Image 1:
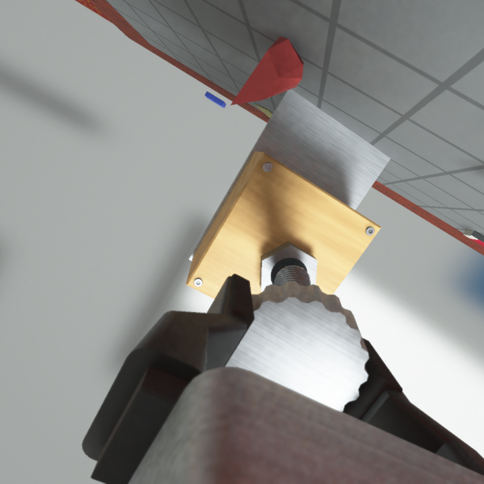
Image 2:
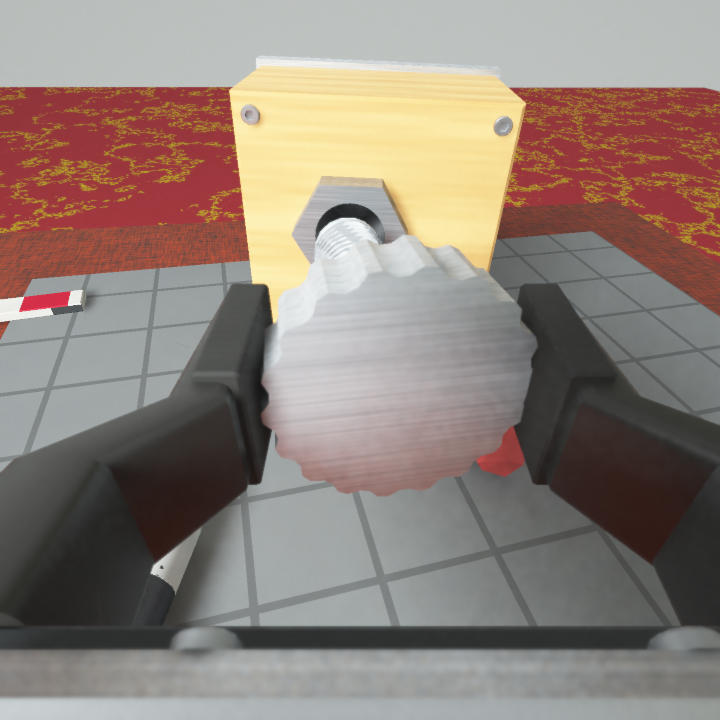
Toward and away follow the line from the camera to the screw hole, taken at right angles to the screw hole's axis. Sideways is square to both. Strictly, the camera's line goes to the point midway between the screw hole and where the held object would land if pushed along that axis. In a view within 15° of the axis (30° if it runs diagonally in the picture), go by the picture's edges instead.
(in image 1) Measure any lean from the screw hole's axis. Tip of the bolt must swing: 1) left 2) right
1
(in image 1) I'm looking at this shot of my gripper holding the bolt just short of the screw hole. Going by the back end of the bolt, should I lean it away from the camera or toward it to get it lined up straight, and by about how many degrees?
Away from the camera, 6°
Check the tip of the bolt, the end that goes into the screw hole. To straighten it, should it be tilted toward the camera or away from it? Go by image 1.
Toward the camera
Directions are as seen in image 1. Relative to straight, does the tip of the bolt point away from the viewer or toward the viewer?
away
